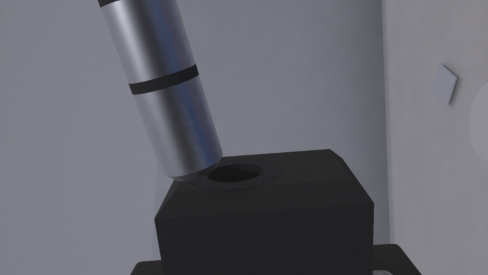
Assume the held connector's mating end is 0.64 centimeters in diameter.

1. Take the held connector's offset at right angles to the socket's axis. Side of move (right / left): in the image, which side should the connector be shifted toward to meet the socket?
Right
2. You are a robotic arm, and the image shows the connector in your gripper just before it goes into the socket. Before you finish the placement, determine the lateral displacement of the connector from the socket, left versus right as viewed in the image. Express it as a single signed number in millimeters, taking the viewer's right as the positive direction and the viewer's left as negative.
-4.2 mm
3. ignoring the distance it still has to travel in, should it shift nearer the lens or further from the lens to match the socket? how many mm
further from the lens, 6.5 mm
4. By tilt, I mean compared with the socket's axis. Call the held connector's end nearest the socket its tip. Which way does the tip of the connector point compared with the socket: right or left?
Right
